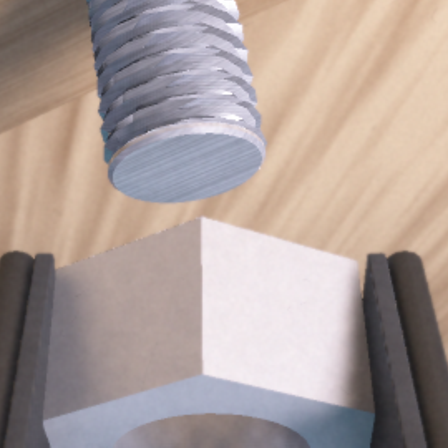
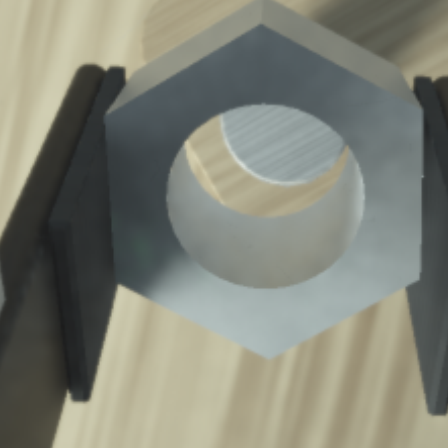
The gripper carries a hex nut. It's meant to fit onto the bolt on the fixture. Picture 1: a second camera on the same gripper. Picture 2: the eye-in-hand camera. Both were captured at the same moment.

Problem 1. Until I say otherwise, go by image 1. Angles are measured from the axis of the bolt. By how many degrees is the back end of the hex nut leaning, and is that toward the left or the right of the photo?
7°, toward the left.
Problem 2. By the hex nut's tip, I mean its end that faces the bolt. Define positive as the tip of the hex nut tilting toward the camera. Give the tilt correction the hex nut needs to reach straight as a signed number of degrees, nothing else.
10
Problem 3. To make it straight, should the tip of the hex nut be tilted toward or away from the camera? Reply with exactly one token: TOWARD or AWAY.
TOWARD
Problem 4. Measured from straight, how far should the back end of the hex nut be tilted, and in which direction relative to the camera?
10°, away from the camera
